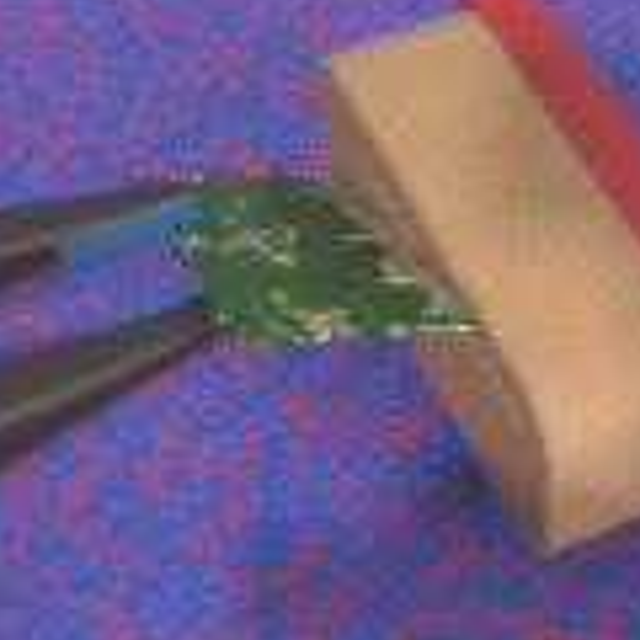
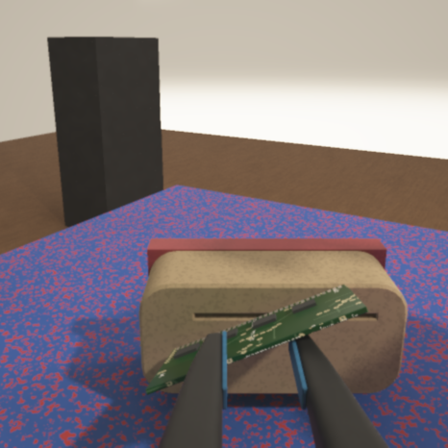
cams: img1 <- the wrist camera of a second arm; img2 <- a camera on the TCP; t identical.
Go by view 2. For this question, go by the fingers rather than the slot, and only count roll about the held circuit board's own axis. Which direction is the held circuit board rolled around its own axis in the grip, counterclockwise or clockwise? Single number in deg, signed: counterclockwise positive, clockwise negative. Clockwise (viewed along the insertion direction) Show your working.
Across its leading end, its midline runs from (177, 349) to (342, 287)
Square in the fingers, that would run from (171, 316) to (349, 321)
So it's rolled about 22° counterclockwise
Final answer: 22
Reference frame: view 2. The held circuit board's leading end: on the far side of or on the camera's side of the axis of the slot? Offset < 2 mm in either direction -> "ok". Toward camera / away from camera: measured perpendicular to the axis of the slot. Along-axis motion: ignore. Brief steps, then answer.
View 2: leading end at (258, 318), slot at (285, 316)
View 1: leading end at (394, 241), slot at (432, 278)
Let g be the gap along the axis, d the offset away from view 2's camera, and s the offset to the right in view 2
s ≈ -9.6 mm
In view 2 it looks -1.2 mm out along the axis: 0.53 g + 0.85 d + 0.04 s = -1.2
In view 1 it looks 4.0 mm out along the axis: 0.97 g + 0.17 d - 0.18 s = 4.0
Solving: g = 2.8 mm, d = -2.7 mm
Final answer: camera's side
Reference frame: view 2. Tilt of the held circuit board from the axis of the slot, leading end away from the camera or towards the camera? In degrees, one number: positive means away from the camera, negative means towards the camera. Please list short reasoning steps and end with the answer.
Leading end at (258, 318)
30 mm back along its center line: (255, 341)
If it were straight, that would be at (266, 372)
The difference has a component of 28.7 px towards the camera
At about 2.88 px/mm, that's 28.7 / 2.88 = 10.0 mm
Its back end leans asin(10.0 / 30) = 19° that way, so its leading end points away from the camera
Final answer: 19
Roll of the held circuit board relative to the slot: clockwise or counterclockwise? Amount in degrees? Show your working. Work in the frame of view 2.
Across its leading end, its midline runs from (177, 349) to (342, 287)
Matched to the slot, that would run from (171, 315) to (349, 322)
So it's rolled about 23° counterclockwise
Final answer: counterclockwise, 23 degrees
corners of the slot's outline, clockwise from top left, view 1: (359, 150), (516, 417), (516, 424), (359, 158)
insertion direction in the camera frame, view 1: [0.92, -0.34, 0.19]
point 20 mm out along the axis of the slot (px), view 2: (293, 349)
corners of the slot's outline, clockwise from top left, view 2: (196, 314), (374, 314), (374, 319), (196, 319)
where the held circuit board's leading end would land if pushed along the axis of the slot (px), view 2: (258, 314)
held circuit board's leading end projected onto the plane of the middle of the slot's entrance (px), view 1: (408, 235)
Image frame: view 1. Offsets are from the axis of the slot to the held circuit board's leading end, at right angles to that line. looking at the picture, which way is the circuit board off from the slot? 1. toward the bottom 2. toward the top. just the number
2
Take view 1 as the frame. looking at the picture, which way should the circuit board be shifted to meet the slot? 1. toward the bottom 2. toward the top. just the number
1
